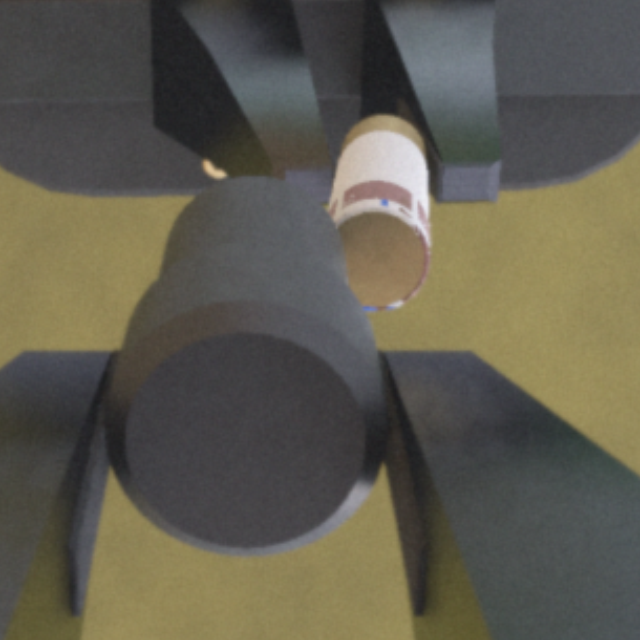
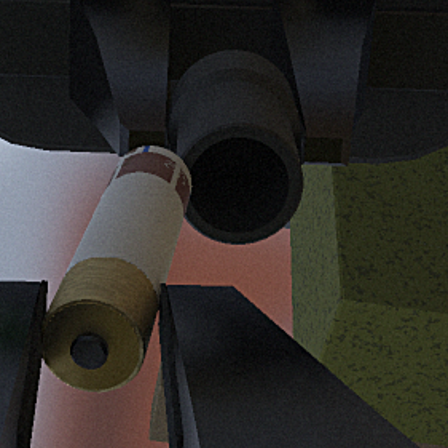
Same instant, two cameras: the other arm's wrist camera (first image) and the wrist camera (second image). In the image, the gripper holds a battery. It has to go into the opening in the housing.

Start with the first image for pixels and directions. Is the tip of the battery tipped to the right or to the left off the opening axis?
left

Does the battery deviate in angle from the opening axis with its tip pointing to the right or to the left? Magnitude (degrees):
left, 5°

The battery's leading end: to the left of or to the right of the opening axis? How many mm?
right, 11.3 mm

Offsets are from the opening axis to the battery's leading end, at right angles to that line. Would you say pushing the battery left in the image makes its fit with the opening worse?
No

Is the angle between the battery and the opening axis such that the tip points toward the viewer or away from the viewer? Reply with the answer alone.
toward
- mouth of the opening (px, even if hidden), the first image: (254, 262)
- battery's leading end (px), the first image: (374, 259)
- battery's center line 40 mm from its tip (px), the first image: (382, 164)
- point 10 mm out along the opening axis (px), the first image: (256, 229)
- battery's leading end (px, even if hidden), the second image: (152, 182)
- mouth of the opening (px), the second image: (238, 186)
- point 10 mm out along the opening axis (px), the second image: (240, 212)
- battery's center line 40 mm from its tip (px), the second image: (98, 327)
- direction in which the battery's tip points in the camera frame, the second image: [0.17, -0.41, 0.90]
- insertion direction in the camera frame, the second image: [0.08, -0.38, 0.92]
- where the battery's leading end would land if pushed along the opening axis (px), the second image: (152, 181)
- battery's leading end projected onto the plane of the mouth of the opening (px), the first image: (374, 262)
